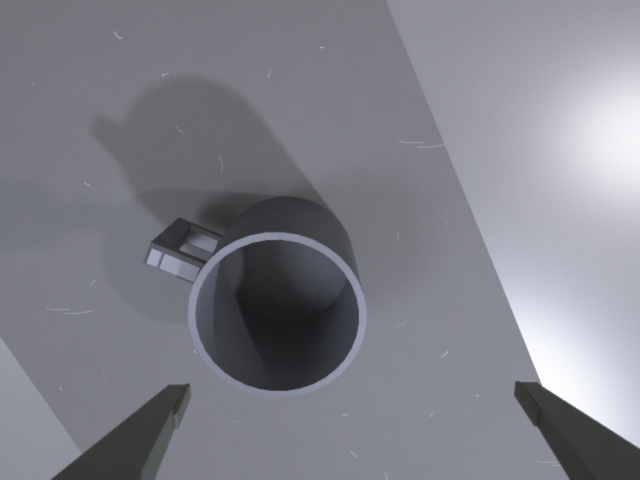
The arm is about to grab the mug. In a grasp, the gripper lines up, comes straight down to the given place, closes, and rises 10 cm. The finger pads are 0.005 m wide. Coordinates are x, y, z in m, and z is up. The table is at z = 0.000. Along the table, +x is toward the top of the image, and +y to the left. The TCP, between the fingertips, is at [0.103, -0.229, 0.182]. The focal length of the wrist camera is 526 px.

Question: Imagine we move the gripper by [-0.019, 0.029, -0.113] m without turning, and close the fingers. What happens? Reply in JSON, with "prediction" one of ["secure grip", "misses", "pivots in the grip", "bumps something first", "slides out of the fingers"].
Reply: {"prediction": "secure grip"}
